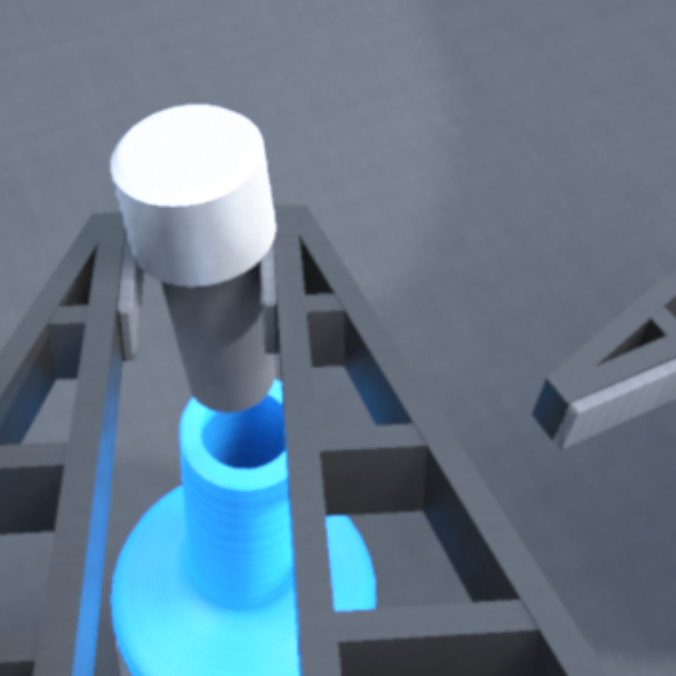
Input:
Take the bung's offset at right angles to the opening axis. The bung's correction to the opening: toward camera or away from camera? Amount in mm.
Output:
Away from camera, 3.1 mm.

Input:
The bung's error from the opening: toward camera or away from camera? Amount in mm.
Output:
Toward camera, 3.1 mm.

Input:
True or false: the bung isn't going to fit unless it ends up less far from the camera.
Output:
False

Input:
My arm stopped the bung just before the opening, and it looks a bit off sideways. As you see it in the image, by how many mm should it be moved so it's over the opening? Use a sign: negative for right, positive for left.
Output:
-1.8 mm

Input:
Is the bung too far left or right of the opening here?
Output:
left

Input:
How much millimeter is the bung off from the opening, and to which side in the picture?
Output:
1.8 mm to the left

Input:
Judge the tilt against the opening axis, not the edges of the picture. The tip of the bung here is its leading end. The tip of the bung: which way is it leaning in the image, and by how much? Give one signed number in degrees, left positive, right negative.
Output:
-8°

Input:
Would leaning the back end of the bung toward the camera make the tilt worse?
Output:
No

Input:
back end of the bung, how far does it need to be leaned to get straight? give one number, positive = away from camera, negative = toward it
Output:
-8°
